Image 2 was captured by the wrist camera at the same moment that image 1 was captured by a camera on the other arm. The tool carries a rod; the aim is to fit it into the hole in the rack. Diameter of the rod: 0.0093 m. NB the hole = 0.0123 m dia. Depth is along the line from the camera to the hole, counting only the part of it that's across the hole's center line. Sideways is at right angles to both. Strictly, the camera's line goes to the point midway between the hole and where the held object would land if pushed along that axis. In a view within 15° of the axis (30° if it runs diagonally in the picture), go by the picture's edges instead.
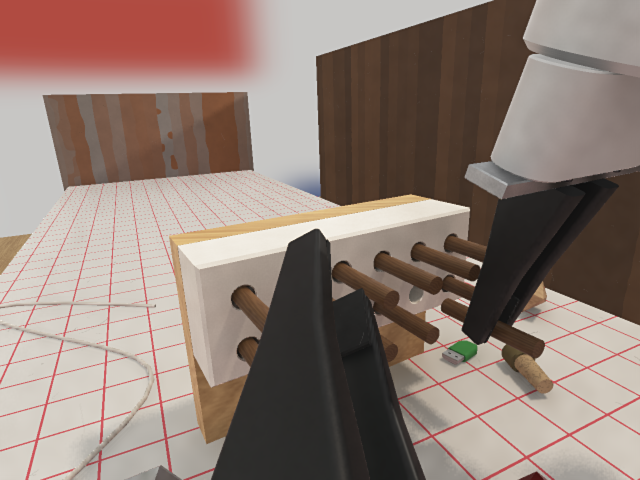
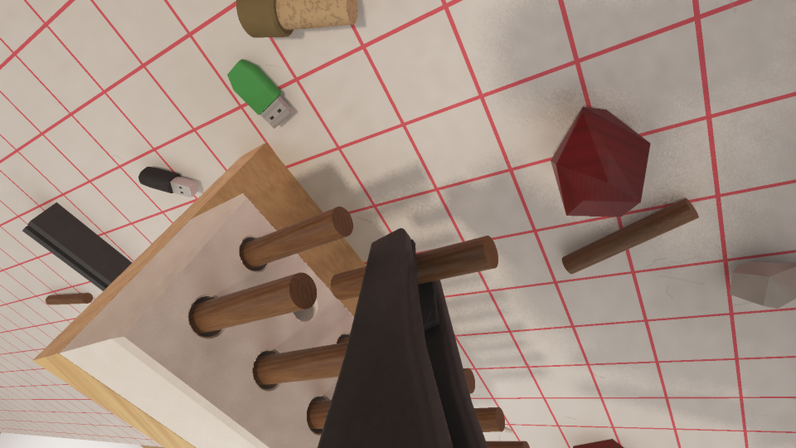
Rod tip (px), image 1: (446, 305)
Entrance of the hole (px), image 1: (417, 293)
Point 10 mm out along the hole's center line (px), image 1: (428, 299)
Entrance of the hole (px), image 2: (304, 304)
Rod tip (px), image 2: (340, 286)
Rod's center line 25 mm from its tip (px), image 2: (397, 273)
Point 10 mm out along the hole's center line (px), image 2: (323, 300)
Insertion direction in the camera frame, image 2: [-0.80, 0.27, 0.53]
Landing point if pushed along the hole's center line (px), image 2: (299, 297)
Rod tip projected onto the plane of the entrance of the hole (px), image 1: (421, 293)

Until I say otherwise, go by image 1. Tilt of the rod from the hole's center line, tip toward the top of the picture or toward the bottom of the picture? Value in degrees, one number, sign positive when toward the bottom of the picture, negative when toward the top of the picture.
0.9

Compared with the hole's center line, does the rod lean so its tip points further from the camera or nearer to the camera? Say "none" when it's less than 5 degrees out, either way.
none

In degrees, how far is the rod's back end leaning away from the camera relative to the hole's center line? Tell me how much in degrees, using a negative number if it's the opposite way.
-1.1

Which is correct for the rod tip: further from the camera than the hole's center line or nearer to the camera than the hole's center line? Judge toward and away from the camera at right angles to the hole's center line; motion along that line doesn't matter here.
Further

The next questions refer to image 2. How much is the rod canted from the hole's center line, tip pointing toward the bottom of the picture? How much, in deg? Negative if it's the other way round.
-1.1
